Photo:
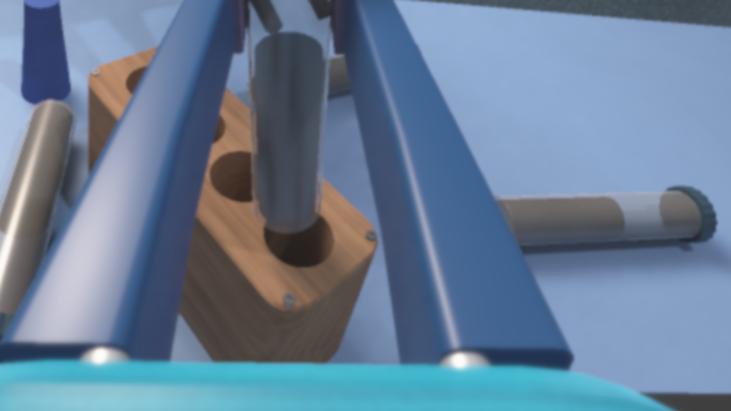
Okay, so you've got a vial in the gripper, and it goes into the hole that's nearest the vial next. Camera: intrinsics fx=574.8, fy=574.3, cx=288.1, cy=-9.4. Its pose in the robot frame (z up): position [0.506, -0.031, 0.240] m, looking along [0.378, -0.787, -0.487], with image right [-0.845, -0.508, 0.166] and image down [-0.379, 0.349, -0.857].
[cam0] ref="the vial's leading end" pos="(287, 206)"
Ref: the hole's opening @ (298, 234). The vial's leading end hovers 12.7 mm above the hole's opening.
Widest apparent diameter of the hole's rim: 73 px
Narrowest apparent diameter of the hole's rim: 60 px
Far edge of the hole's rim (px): (305, 206)
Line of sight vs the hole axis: 39°
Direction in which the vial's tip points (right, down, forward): [-0.01, 0.86, 0.50]
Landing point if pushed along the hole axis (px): (281, 229)
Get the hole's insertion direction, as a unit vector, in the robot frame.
[0.00, 0.00, -1.00]
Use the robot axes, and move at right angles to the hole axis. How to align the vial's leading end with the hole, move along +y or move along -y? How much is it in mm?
2.1 mm -y
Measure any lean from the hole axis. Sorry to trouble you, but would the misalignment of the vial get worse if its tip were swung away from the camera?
Yes
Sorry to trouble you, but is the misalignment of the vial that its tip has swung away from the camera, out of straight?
Yes
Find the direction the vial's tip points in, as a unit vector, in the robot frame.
[-0.13, -0.09, -0.99]
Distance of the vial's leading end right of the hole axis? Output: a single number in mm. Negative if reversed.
-6.5
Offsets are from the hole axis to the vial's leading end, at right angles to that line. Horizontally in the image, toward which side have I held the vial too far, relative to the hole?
The left.
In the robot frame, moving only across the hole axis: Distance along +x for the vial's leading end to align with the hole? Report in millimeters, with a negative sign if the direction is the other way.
-6.2
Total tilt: 9°
